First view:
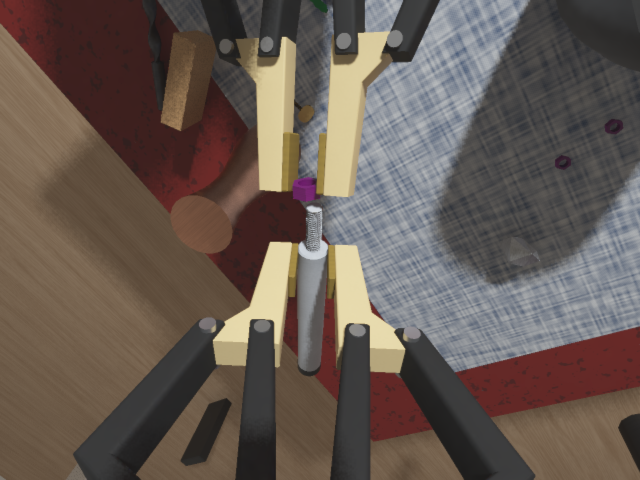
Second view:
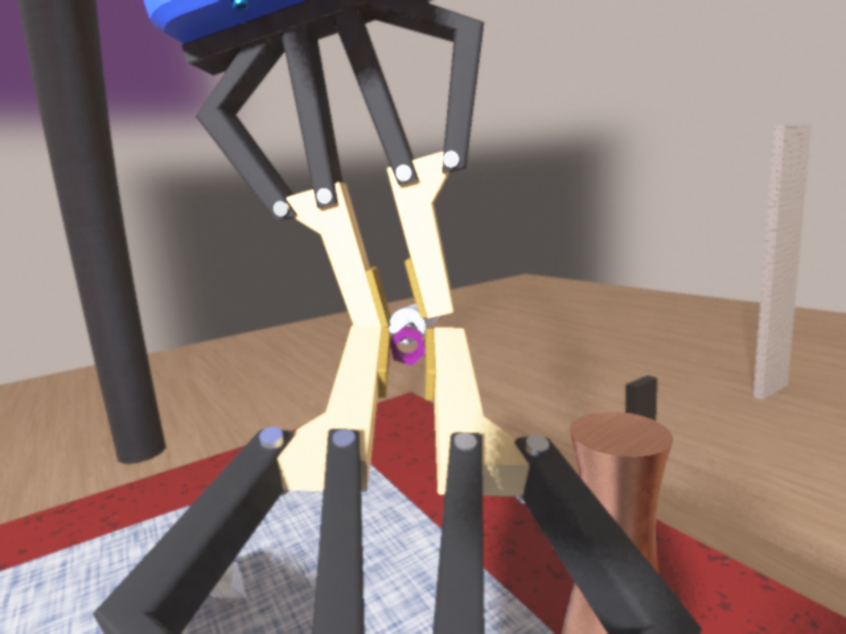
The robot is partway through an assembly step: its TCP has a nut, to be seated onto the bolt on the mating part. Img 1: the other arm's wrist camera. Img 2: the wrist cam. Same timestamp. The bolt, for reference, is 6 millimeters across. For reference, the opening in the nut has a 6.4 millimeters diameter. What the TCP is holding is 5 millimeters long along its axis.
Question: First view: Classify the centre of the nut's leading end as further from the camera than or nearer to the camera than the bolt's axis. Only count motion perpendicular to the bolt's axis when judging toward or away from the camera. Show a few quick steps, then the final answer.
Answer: Leading end at (307, 196), bolt at (314, 206)
Gap along the axis ≈ 2.2 mm
Pushed straight on, it lands at (307, 201)
Its miss has a component of 5.5 px further from the camera
Scale that way ≈ 1.66 px/mm
Offset = 5.5 / 1.66 = 3.3 mm
Final answer: Further

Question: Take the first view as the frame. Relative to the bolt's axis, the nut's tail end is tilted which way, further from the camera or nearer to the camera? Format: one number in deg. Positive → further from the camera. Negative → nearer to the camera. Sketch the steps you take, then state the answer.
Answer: If it were straight, the nut would be seen about 55° from end-on
It's seen about 67° from end-on
Its tail end leans 67 - 55 = 12° further from the camera, so its leading end points nearer to the camera
Final answer: 12

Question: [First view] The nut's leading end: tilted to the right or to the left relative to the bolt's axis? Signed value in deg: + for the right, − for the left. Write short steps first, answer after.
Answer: Leading end at (307, 196)
10 mm back along its center line: (306, 169)
If it were straight, that would be at (308, 171)
The difference has a component of 2.3 px to the left
At about 2.91 px/mm, that's 2.3 / 2.91 = 0.8 mm
Its tail end leans asin(0.8 / 10) = 5° that way, so its leading end points to the right
Final answer: 5
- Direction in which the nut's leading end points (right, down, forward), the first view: [0.05, 0.87, 0.48]
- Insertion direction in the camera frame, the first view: [-0.02, 0.75, 0.66]
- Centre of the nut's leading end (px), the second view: (407, 342)
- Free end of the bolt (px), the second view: (397, 333)
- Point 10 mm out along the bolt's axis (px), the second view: (391, 337)
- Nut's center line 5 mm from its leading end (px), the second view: (407, 347)
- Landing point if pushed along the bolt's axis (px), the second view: (408, 341)

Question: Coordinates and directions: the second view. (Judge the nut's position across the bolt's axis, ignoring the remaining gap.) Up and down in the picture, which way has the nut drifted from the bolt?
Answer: Down

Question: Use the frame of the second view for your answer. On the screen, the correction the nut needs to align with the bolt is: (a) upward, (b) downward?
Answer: (a) upward
